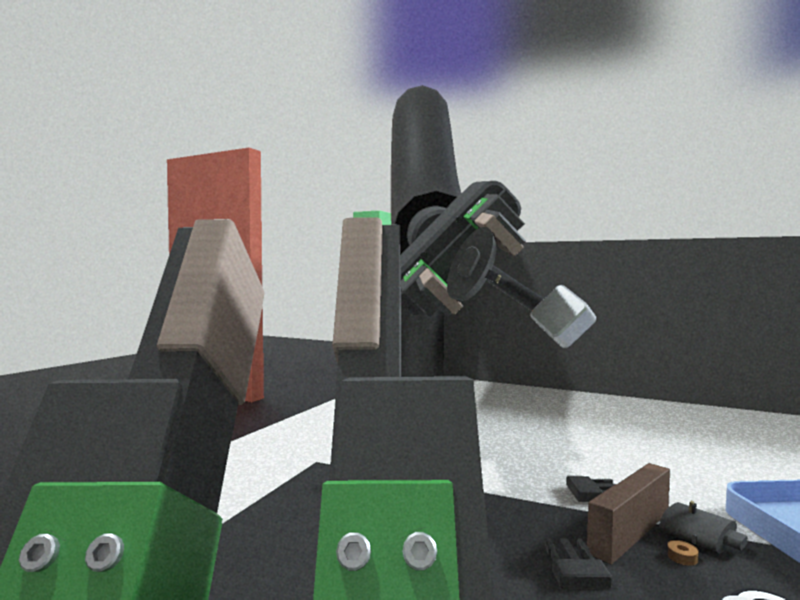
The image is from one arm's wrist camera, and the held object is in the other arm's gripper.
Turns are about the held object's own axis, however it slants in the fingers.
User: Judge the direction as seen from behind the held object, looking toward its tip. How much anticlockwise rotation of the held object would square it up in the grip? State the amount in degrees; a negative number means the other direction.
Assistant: +18.6
